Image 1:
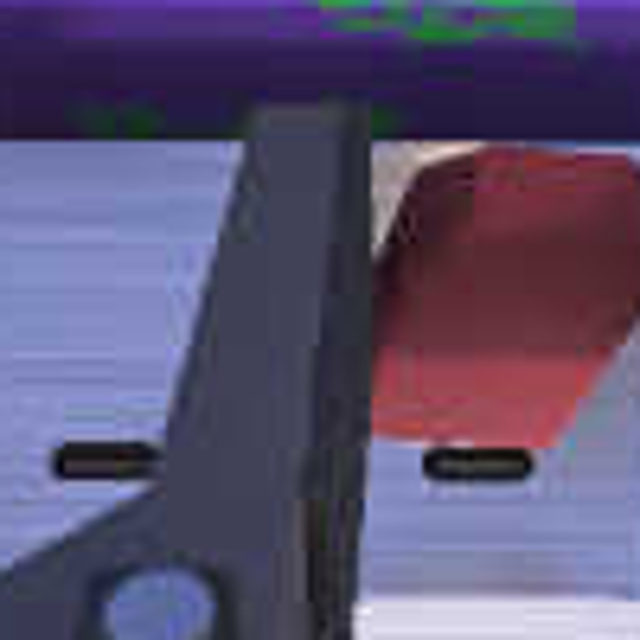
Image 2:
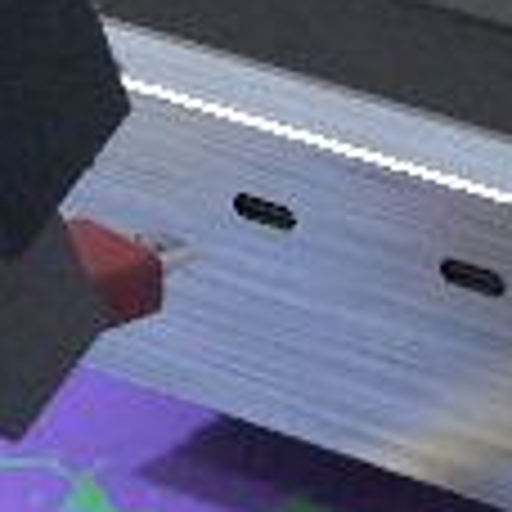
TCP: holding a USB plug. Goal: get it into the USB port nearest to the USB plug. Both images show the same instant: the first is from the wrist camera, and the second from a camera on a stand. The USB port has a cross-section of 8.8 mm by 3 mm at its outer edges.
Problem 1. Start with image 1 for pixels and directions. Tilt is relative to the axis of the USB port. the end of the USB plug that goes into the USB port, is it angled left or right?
left
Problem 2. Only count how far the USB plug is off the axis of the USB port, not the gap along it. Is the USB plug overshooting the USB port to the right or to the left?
left
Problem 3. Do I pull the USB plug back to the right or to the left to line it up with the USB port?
right
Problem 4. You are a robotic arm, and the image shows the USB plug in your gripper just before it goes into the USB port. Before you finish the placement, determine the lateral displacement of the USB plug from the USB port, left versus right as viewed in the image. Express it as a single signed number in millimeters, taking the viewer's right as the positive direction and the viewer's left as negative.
-3 mm
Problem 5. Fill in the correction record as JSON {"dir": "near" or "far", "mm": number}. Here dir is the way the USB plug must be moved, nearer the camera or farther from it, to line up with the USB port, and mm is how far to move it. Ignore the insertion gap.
{"dir": "far", "mm": 4}
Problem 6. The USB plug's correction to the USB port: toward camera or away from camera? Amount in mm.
Away from camera, 4 mm.
